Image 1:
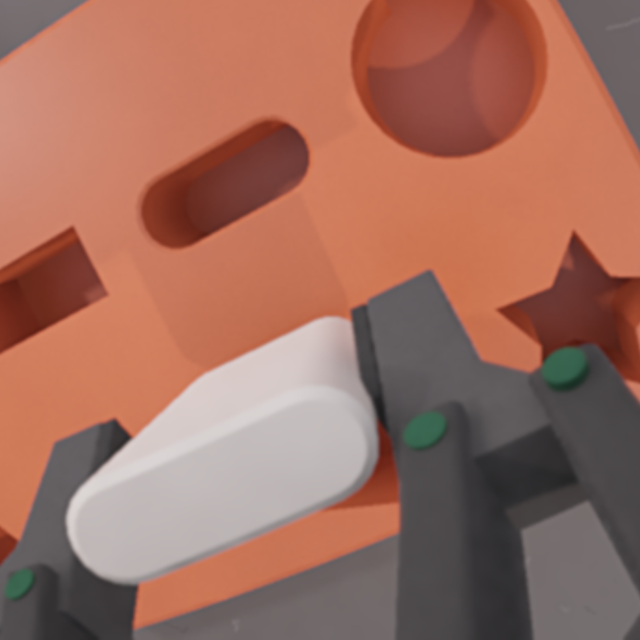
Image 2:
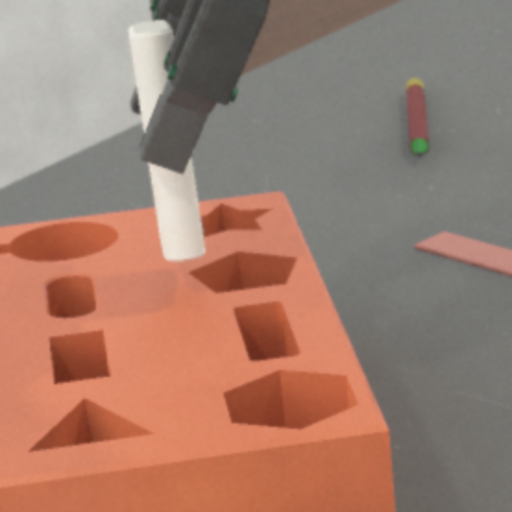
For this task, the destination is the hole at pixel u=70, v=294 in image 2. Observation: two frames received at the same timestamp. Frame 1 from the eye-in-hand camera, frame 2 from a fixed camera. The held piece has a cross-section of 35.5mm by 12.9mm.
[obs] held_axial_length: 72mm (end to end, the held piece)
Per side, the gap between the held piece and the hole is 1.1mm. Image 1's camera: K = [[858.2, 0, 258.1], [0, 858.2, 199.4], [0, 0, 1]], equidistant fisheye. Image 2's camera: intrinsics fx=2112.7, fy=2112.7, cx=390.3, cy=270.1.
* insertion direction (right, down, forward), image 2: [0.07, 0.93, 0.37]
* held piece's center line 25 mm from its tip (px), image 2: x=171, y=174
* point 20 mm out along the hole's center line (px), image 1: x=190, y=191
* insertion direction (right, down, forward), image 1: [0.23, -0.06, 0.97]
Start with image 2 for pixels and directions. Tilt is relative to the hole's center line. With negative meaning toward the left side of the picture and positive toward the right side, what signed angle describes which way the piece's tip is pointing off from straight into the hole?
+2°
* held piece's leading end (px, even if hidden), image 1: x=276, y=377
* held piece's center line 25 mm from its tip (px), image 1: x=262, y=404
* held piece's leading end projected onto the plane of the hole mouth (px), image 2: x=187, y=284
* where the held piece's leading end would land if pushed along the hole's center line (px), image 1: x=289, y=362
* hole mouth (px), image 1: x=221, y=185
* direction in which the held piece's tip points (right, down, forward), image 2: [0.12, 0.97, 0.23]
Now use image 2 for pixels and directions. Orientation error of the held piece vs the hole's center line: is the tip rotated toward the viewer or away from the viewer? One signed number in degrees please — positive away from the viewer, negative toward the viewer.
-9
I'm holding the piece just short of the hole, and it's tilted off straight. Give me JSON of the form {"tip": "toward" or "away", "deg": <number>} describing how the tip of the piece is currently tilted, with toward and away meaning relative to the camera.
{"tip": "toward", "deg": 9}
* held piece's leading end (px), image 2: x=183, y=251
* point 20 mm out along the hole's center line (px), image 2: x=62, y=236
